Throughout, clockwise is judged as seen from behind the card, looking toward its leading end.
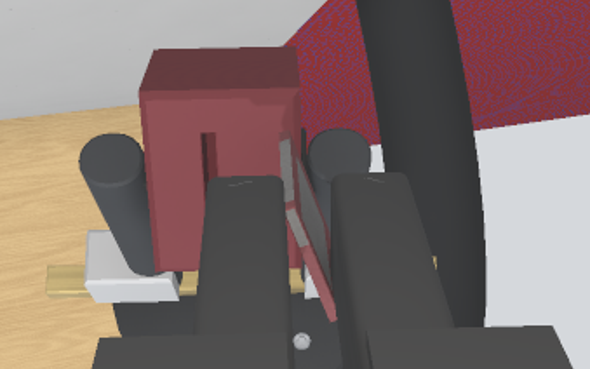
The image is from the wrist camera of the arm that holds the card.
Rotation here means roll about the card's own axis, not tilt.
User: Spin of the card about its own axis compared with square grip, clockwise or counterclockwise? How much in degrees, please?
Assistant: 19.4 degrees counterclockwise
